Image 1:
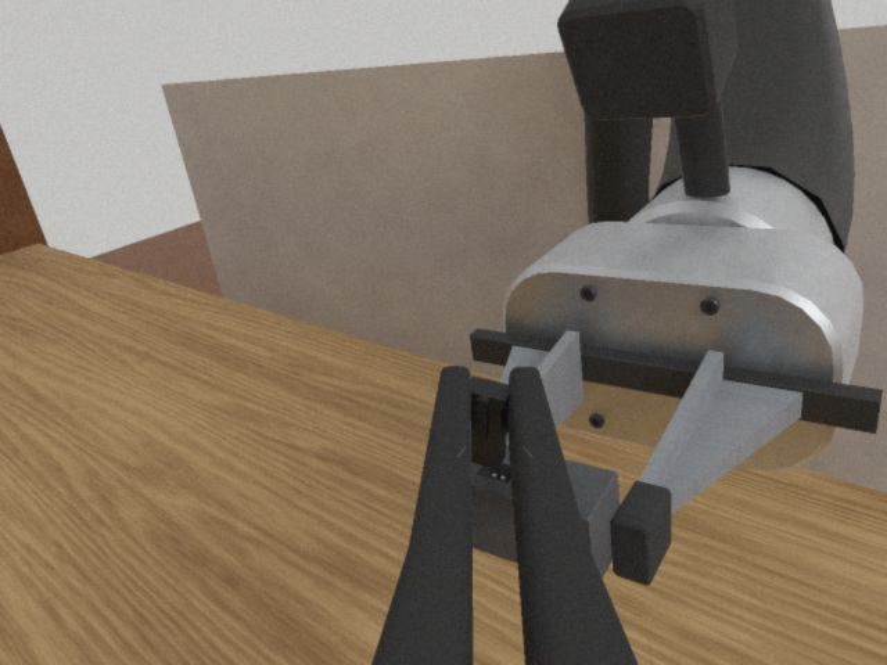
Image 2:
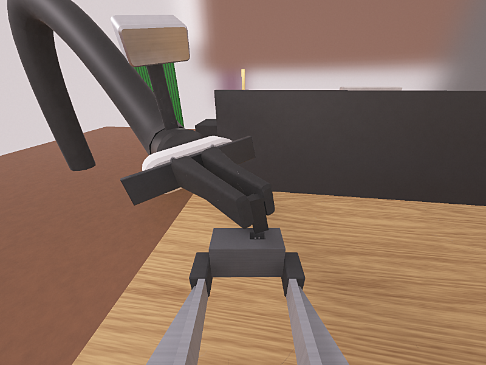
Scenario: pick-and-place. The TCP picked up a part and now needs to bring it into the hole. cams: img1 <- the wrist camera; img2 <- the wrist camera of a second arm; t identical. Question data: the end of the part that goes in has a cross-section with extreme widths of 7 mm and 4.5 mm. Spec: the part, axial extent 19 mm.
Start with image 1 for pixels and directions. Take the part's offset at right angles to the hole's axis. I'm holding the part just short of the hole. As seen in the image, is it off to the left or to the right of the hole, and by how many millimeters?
To the left, 1.9 mm
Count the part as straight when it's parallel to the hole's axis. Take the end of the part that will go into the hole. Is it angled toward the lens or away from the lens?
Away from the lens
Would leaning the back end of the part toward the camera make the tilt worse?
Yes
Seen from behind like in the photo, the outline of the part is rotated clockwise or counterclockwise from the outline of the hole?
counterclockwise
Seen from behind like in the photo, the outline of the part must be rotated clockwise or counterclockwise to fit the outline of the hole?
clockwise
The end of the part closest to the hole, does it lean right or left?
It leans left.
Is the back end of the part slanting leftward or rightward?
It slants rightward.
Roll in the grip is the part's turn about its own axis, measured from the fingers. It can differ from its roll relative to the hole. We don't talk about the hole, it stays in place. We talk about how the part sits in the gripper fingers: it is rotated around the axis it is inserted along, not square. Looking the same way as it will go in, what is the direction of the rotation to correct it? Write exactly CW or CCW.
CCW
